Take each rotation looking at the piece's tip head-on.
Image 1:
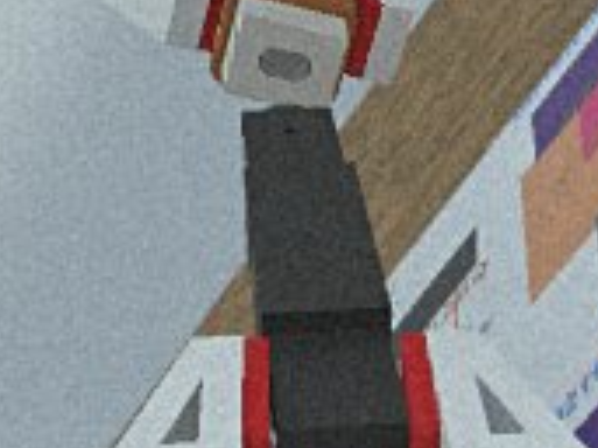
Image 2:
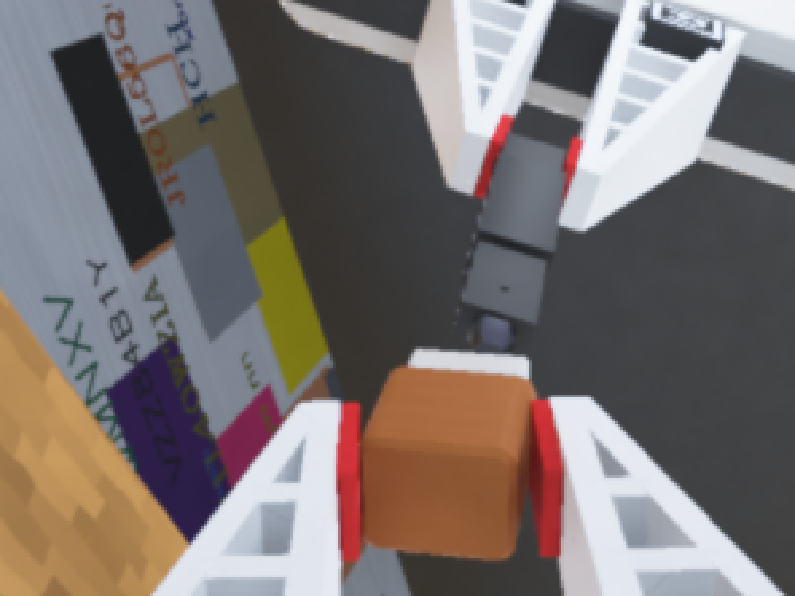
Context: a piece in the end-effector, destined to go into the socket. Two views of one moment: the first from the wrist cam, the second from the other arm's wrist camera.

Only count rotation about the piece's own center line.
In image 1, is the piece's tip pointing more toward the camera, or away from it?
away
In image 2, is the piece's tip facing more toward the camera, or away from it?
toward
